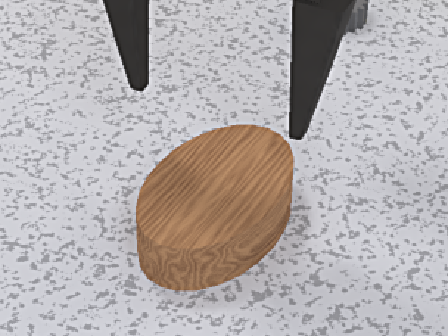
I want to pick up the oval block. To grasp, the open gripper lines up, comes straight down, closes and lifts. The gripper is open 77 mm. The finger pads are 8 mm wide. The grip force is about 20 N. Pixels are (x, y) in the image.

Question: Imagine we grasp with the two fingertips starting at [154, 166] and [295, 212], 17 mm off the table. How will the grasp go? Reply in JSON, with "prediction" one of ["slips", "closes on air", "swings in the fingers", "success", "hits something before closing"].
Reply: {"prediction": "success"}
